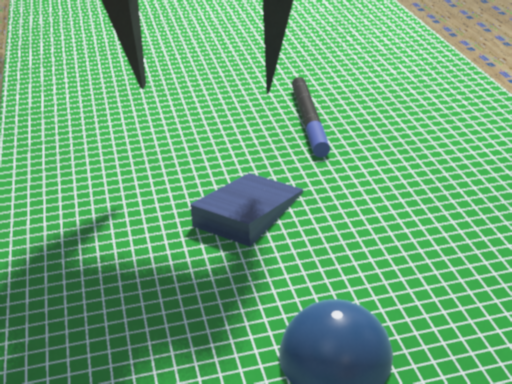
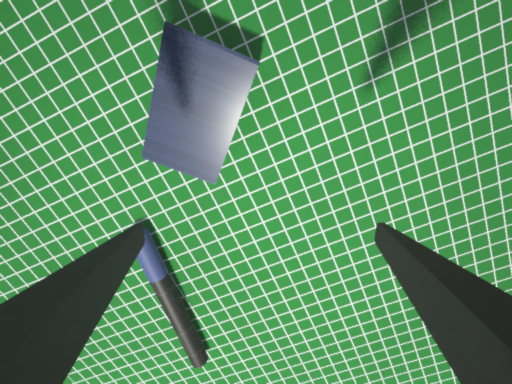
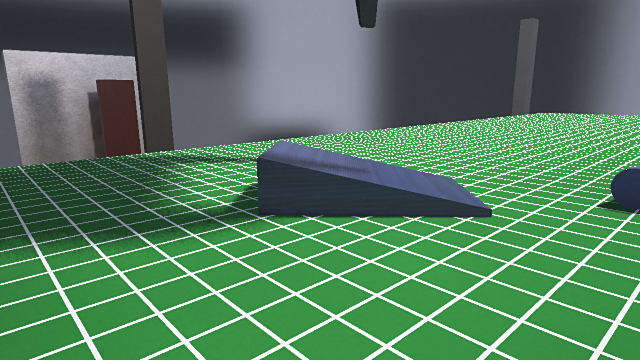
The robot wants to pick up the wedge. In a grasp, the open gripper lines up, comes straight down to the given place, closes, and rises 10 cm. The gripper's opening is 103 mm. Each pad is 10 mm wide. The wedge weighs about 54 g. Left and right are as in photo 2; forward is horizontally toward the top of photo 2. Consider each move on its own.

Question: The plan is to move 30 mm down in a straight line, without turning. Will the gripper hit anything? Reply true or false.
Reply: false

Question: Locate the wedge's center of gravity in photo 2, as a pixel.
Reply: (200, 97)

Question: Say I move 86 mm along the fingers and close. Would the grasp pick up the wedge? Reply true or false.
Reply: false
